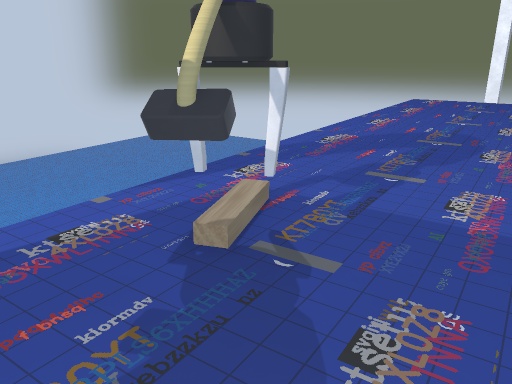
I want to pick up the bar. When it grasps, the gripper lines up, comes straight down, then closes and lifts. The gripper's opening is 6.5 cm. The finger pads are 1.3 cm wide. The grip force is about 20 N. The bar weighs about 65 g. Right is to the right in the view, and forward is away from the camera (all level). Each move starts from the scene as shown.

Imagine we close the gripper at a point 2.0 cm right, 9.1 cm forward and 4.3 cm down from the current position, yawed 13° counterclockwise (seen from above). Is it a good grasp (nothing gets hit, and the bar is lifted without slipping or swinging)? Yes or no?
No

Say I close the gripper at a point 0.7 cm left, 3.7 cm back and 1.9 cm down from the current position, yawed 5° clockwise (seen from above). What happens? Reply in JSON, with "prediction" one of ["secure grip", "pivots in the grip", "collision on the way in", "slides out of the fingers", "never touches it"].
{"prediction": "never touches it"}

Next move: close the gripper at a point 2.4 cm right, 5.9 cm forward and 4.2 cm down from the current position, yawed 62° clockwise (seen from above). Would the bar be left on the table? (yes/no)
yes

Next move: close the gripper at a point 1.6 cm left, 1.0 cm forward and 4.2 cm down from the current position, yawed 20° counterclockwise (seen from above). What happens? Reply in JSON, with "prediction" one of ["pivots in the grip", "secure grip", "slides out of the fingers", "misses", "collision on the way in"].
{"prediction": "collision on the way in"}

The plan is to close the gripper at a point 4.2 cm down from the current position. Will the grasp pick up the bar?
Yes

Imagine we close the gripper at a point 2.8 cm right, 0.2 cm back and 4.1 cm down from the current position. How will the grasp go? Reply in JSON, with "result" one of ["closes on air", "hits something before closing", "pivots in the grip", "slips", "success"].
{"result": "hits something before closing"}

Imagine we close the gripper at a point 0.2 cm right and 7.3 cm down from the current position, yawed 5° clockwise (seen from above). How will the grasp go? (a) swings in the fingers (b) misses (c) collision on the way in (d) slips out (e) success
c
